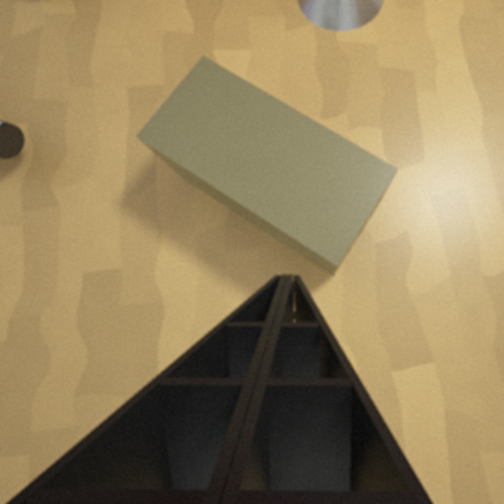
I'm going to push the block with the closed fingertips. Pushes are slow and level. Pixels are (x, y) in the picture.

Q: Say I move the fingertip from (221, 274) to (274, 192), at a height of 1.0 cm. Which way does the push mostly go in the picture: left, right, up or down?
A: up

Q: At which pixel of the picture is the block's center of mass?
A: (273, 174)

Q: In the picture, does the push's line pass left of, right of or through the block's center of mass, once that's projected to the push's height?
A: Through it

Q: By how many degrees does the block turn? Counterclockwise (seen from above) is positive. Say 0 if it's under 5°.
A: 0
